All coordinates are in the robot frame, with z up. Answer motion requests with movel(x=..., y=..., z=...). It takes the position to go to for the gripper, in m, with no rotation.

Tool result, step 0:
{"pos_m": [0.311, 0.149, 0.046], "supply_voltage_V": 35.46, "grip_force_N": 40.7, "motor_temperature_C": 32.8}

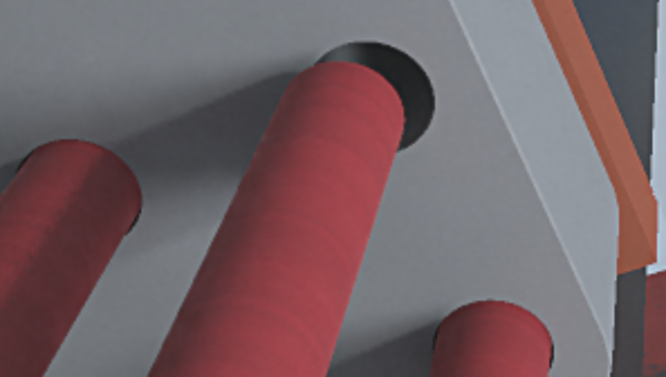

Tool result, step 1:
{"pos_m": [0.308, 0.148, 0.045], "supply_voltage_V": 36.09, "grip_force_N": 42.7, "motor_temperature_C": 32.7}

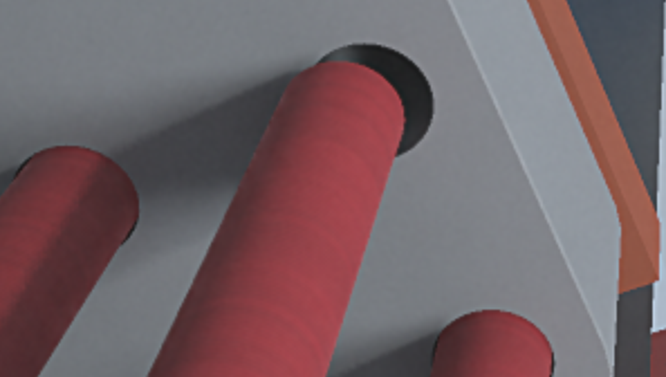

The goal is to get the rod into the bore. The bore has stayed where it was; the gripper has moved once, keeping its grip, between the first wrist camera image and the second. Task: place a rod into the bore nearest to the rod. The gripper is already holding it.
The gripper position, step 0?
[0.311, 0.149, 0.046]
